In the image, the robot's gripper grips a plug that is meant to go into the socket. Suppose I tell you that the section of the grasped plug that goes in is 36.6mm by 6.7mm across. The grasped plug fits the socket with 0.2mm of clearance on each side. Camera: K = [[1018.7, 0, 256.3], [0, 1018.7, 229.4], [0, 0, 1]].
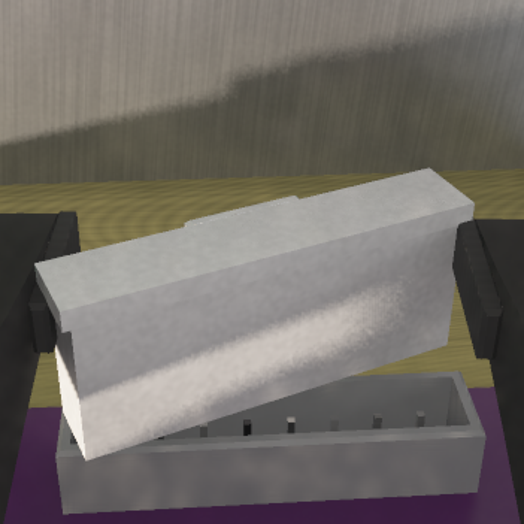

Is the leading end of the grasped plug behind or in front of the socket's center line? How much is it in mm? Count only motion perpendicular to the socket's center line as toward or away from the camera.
behind, 0.4 mm
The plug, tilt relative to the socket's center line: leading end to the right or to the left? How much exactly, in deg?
0 deg
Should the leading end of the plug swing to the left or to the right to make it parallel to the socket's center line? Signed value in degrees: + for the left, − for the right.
0
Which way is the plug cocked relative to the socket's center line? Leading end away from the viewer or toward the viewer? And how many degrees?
away, 1 deg
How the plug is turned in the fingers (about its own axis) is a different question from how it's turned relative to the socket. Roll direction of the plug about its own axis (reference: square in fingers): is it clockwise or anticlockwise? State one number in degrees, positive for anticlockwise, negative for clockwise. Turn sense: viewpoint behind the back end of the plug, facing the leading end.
26
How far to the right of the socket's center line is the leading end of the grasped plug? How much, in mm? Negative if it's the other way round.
-0.6
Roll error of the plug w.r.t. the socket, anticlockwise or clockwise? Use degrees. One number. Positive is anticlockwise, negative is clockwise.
21
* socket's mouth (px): (269, 408)
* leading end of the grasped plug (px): (263, 379)
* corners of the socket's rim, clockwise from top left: (76, 393), (452, 376), (470, 424), (69, 444)
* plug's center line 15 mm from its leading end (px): (265, 245)
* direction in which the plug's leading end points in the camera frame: [-0.01, 0.85, 0.53]
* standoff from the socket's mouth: 3.2 mm
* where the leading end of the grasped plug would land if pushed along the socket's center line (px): (263, 406)
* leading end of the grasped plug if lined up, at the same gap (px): (269, 382)
